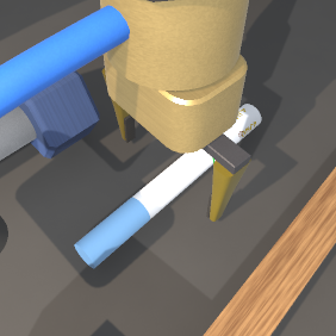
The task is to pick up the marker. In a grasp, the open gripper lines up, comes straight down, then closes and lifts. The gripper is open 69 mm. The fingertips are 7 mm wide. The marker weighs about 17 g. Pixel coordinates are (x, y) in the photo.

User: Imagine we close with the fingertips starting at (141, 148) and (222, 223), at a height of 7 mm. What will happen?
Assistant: It's held firmly, and lifts cleanly.
